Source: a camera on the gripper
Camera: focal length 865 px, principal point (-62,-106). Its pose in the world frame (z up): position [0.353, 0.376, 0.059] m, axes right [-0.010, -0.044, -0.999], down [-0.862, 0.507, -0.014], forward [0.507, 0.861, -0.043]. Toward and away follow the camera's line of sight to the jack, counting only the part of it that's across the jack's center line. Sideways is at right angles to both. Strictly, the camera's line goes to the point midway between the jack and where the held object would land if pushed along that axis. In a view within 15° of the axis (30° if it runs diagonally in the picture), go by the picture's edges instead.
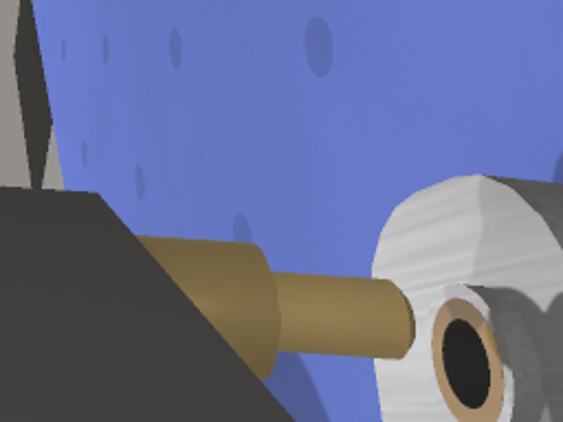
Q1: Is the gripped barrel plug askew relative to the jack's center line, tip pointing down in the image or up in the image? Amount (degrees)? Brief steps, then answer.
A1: Tip at (402,319)
10 mm back along its center line: (269,310)
If it were straight, that would be at (270,304)
The difference has a component of 5.5 px down in the image
At about 14.55 px/mm, that's 5.5 / 14.55 = 0.4 mm
Its tail end leans asin(0.4 / 10) = 2° that way, so its tip points up in the image
Answer: Up, 2°
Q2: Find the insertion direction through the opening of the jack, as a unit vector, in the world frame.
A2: [-0.11, 0.00, -0.99]
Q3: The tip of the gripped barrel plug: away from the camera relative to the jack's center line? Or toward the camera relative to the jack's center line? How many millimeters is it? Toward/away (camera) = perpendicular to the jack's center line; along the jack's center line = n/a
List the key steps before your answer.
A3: Tip at (402,319), jack at (465,362)
Gap along the axis ≈ 3.9 mm
Pushed straight in, it lands at (454,325)
Its miss has a component of 6.4 px away from the camera
Scale that way ≈ 7.87 px/mm
Offset = 6.4 / 7.87 = 0.8 mm
Answer: Away, 0.8 mm
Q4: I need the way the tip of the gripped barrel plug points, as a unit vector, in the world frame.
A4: [-0.07, -0.04, -1.00]
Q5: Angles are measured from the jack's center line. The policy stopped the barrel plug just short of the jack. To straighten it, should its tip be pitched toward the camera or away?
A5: Its tip should be pitched away from the camera.
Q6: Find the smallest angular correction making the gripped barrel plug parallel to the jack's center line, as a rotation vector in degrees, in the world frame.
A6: [2, 2, 0]
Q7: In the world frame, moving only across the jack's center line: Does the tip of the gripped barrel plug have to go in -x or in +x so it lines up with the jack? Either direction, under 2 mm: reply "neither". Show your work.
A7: Move down in the image ≈ 2.5 mm, along [-0.99, 0.11, 0.11]
Move away from the camera ≈ -0.8 mm, along [0.11, 0.99, -0.01]
x: 2.5 × -0.99 + -0.8 × 0.11 = -2.6 mm
Answer: -x
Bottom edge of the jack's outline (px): (471,408)
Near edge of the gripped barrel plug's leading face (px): (415,320)
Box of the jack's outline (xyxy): [442, 318, 491, 408]
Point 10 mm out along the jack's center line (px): (329,347)
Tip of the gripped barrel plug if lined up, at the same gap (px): (412,356)
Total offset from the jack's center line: 2.6 mm
